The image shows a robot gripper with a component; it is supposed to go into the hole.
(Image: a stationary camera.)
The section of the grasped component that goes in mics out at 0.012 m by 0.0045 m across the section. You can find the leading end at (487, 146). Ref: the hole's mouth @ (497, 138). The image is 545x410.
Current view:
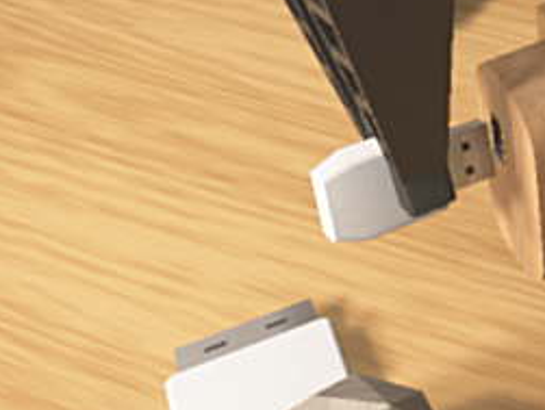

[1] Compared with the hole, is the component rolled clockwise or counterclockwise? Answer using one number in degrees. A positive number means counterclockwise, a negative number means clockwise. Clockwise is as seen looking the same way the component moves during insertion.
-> 22.8
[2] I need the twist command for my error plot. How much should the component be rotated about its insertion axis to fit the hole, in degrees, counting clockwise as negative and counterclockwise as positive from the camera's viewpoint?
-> -22.8°
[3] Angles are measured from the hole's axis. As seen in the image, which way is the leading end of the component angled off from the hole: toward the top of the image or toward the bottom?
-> bottom
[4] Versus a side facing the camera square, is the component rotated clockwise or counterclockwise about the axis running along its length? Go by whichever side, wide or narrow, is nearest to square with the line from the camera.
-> clockwise
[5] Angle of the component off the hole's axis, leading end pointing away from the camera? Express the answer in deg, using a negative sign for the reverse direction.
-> 7.6
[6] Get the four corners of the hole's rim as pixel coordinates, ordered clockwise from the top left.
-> (489, 109), (500, 124), (505, 167), (494, 152)
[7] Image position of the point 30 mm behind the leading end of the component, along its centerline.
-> (352, 196)
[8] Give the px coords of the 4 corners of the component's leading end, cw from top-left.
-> (477, 117), (487, 122), (496, 176), (486, 170)
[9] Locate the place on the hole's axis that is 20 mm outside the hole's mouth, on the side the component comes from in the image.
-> (408, 175)
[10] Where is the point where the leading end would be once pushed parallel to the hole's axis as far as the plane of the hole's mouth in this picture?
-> (498, 142)
